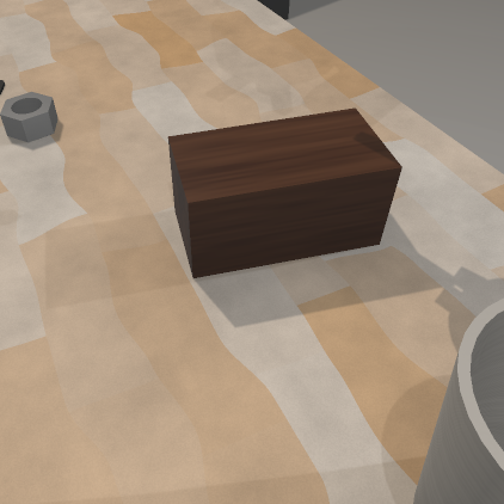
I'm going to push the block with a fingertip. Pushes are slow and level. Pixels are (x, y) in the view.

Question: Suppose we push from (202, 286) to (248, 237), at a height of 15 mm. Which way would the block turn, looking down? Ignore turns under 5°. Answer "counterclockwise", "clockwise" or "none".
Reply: clockwise
